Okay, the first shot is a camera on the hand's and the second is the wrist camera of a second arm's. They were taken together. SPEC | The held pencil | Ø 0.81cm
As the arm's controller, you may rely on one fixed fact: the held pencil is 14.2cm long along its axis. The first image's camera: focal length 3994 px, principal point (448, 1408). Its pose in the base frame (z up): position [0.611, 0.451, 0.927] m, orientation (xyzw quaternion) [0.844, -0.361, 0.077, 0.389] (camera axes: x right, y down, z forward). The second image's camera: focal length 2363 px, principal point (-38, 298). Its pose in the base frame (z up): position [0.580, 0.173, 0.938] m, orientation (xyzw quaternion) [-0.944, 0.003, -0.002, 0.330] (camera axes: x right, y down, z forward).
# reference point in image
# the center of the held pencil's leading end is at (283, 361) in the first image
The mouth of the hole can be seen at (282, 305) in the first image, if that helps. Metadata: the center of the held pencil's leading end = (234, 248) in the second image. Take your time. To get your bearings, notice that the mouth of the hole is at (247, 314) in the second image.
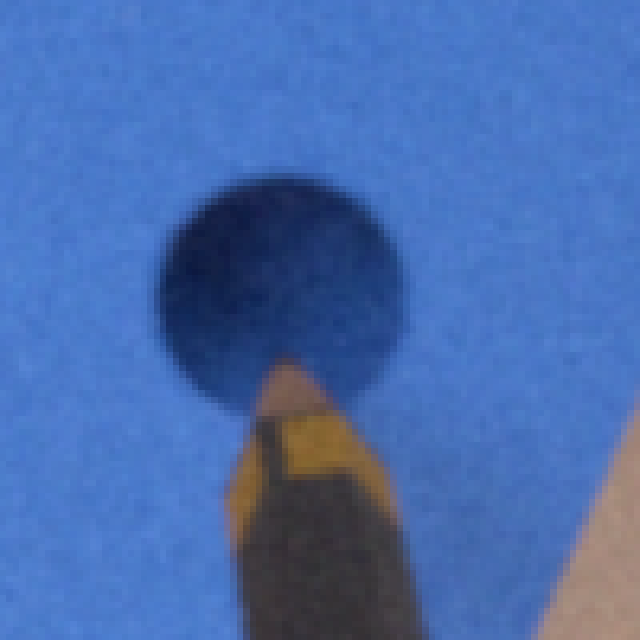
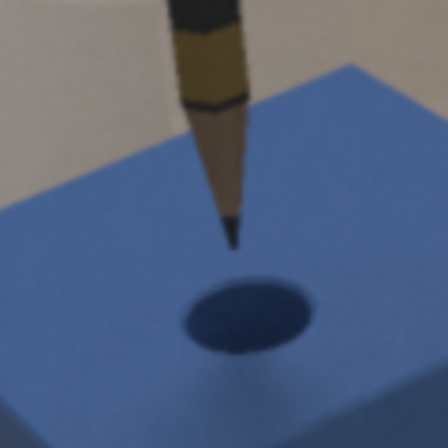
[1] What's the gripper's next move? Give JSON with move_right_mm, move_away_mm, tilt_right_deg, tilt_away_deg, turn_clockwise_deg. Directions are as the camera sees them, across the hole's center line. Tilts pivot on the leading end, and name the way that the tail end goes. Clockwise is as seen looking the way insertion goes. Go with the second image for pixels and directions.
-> {"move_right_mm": 0.5, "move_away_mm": 0.0, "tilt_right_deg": 0, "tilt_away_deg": 0, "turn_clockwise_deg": 0}
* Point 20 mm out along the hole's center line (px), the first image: (304, 428)
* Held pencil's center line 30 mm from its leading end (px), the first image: (321, 566)
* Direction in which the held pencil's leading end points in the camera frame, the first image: [-0.09, -0.54, 0.84]
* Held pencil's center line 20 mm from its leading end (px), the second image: (213, 81)
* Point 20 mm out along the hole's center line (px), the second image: (227, 153)
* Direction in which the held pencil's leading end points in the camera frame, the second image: [0.17, 0.83, 0.54]
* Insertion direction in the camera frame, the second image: [0.17, 0.83, 0.54]
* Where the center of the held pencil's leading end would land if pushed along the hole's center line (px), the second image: (242, 314)
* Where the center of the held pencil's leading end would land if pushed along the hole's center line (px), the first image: (275, 311)
